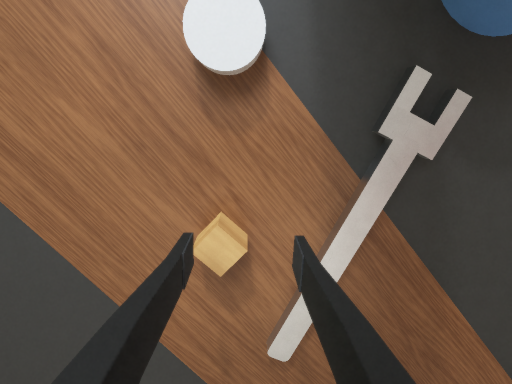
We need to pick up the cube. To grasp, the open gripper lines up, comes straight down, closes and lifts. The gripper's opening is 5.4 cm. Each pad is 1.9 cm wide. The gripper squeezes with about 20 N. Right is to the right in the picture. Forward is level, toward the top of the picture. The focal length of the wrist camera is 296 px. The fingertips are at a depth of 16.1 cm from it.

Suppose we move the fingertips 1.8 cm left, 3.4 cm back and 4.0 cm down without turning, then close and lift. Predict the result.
It slips out as the fingers close.

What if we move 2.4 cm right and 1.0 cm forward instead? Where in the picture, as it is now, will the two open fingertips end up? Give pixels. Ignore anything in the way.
[237, 231] and [337, 234]

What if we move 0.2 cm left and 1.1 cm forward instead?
[187, 229] and [289, 232]
